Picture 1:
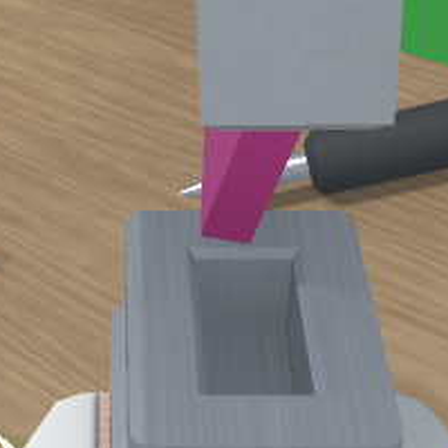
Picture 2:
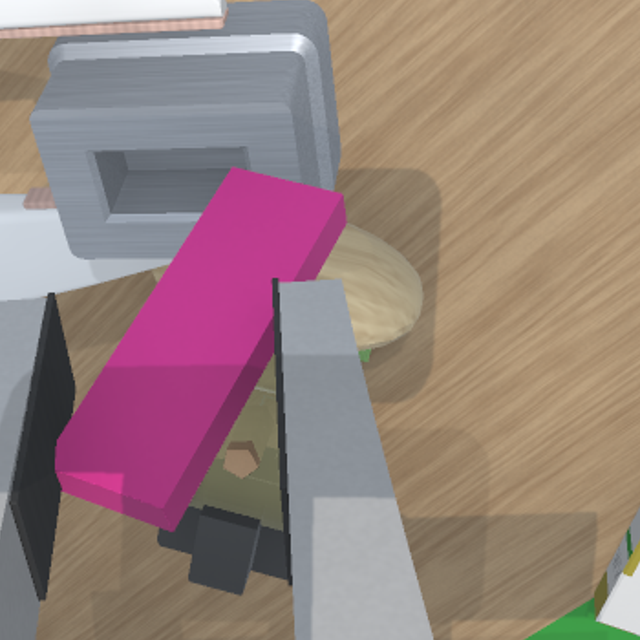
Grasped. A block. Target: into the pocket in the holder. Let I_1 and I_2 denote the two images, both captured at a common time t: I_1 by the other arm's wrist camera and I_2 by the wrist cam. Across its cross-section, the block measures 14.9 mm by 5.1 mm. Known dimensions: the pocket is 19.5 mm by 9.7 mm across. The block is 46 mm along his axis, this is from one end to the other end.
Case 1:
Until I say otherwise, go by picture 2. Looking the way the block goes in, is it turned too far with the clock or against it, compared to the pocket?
With it
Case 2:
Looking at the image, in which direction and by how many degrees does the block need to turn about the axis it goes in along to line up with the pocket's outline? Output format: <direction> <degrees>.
counterclockwise 2.6
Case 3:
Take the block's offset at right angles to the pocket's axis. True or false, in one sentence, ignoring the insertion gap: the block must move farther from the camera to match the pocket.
True, it must move farther from the camera.
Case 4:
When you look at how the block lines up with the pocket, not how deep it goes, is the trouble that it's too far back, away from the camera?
No
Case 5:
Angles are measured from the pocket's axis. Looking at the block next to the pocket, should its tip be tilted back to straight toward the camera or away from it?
Its tip should be tilted back away from the camera.
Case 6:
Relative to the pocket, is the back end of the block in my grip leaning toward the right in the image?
No
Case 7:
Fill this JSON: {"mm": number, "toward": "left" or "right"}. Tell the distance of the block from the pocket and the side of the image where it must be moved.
{"mm": 14.2, "toward": "left"}
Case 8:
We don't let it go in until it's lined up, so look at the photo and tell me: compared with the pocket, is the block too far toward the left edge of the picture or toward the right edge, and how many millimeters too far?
Toward the right edge, 14.2 mm
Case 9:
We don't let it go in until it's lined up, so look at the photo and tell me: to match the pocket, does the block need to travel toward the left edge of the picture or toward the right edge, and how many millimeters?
Toward the left edge, 14.2 mm
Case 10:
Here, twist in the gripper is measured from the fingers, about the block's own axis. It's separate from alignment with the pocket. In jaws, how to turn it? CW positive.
+5.7°
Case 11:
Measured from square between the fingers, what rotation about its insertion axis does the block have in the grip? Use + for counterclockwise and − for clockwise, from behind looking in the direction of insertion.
5.7°
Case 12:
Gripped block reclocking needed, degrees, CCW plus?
-5.7°
